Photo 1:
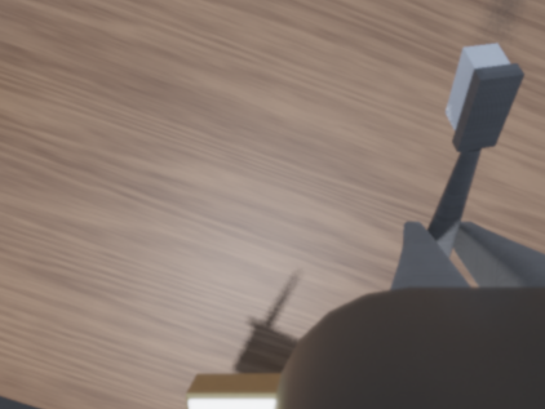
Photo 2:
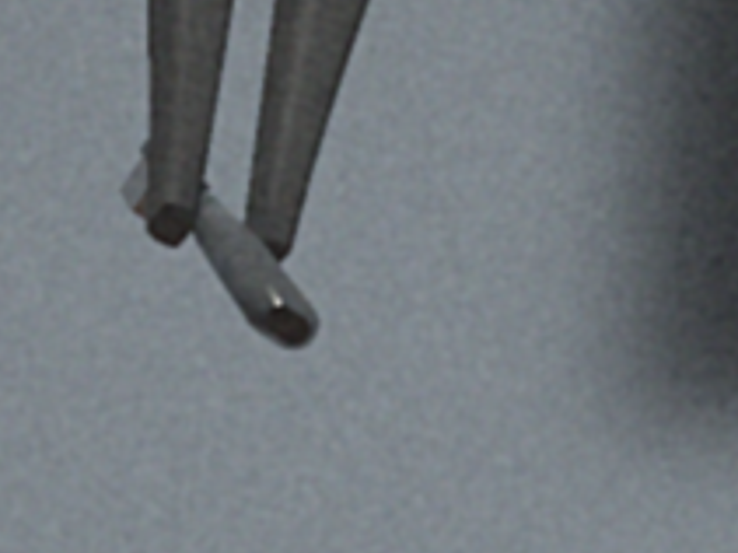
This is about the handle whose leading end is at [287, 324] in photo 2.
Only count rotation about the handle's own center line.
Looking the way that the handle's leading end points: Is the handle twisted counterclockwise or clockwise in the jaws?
Counterclockwise

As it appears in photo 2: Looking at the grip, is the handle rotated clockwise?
Yes

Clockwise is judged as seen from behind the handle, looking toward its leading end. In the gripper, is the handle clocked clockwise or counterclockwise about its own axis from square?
Counterclockwise

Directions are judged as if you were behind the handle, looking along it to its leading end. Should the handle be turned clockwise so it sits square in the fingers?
Yes
